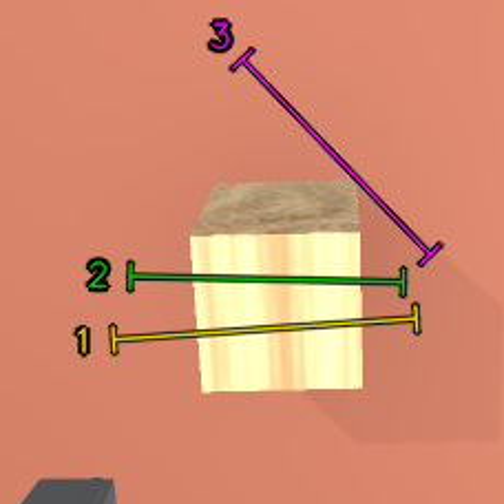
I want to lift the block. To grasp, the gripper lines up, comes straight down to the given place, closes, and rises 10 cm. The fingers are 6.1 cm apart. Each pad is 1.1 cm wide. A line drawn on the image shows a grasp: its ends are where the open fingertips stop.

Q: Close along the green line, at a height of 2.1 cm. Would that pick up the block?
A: Yes
